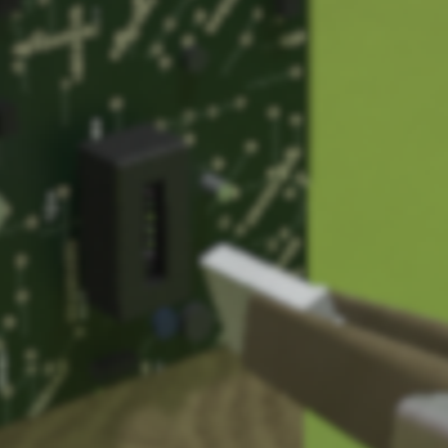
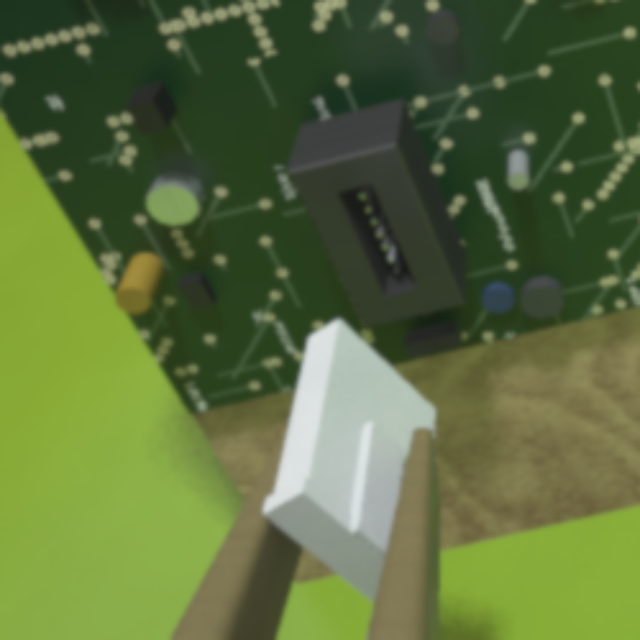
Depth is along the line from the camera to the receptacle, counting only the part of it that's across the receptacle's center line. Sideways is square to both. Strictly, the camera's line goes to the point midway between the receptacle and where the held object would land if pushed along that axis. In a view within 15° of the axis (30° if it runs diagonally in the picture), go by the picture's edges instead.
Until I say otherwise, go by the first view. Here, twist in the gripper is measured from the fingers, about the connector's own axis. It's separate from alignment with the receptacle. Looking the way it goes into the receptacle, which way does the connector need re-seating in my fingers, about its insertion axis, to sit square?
Clockwise
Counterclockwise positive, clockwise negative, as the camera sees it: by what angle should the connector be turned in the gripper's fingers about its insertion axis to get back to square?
-32°
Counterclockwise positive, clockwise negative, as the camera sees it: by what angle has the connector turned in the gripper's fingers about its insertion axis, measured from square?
32°
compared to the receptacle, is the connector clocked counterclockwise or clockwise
counterclockwise
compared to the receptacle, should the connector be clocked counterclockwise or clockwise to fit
clockwise
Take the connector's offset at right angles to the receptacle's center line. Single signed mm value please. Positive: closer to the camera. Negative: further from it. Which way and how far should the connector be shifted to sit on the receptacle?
3.2
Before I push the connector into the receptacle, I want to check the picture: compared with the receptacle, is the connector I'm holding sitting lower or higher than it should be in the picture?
lower
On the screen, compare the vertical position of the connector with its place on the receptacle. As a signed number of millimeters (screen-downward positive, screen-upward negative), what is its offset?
+4.3 mm
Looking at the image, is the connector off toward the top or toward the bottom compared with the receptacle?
It's off toward the bottom of the image.
